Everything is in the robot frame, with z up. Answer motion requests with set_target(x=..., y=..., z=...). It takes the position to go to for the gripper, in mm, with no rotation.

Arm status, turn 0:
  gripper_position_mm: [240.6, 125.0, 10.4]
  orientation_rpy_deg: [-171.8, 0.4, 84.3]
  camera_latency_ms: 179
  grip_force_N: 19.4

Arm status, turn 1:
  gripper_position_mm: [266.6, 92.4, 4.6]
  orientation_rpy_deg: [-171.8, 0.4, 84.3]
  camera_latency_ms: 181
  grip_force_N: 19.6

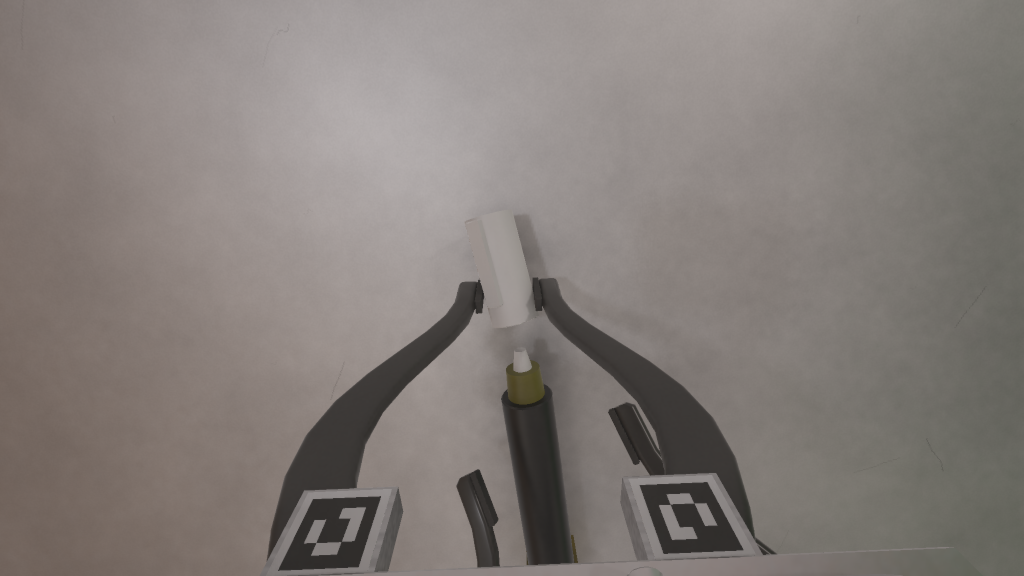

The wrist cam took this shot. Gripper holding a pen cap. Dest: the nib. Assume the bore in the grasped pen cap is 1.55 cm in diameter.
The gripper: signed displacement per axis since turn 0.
[26.0, -32.6, -5.8]
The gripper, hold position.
set_target(x=266.6, y=92.4, z=4.6)
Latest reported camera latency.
181 ms
